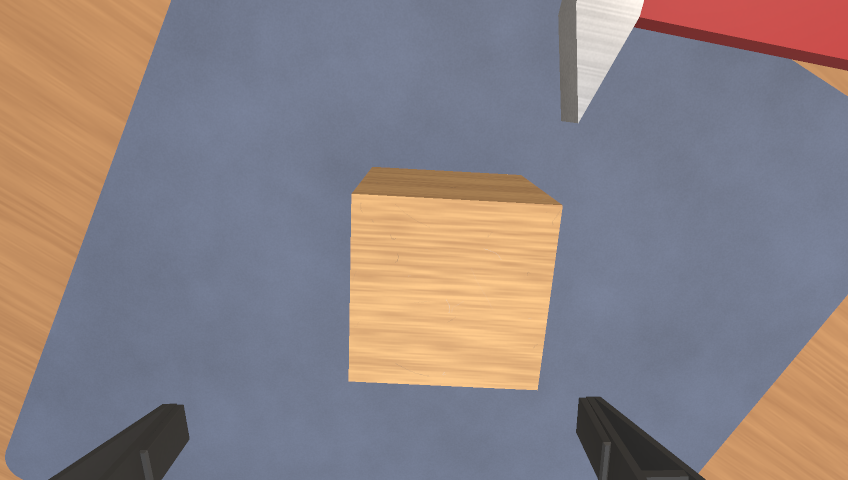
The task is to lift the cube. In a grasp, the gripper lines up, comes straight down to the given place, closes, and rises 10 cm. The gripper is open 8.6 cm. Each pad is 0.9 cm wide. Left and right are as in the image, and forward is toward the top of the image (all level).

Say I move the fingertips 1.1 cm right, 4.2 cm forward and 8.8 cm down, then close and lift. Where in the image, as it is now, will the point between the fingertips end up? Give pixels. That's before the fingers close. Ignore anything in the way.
(428, 172)

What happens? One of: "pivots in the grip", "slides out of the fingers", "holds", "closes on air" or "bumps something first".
holds

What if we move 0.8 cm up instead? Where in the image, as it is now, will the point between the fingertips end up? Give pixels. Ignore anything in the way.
(379, 441)

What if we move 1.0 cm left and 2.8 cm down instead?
(355, 355)

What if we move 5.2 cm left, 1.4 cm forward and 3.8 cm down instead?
(210, 294)
